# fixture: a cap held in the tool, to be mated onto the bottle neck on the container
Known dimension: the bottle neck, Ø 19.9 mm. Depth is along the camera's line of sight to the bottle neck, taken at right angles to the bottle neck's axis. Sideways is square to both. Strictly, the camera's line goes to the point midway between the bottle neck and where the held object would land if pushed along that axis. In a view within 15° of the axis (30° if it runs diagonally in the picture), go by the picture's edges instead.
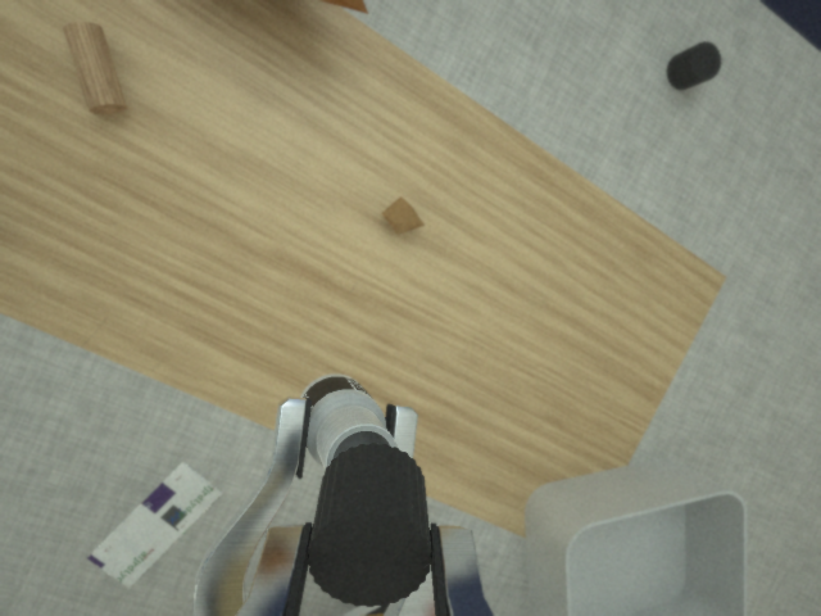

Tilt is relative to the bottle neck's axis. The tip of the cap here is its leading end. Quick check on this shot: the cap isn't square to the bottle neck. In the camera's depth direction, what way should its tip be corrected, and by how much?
Away from the camera, 5.0°
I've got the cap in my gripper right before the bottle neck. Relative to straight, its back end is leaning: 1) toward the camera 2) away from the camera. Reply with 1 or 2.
2
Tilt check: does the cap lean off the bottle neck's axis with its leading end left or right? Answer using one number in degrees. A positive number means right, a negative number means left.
20.2
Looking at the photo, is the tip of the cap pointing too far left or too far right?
It's pointing too far right.
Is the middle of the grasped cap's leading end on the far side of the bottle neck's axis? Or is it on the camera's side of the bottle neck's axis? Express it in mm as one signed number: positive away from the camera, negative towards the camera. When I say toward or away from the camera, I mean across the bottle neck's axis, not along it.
2
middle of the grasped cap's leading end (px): (373, 486)
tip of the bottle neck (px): (363, 460)
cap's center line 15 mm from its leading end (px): (371, 534)
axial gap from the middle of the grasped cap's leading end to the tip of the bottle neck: 11 mm
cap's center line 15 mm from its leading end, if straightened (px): (390, 518)
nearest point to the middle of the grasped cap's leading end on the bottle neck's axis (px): (373, 479)
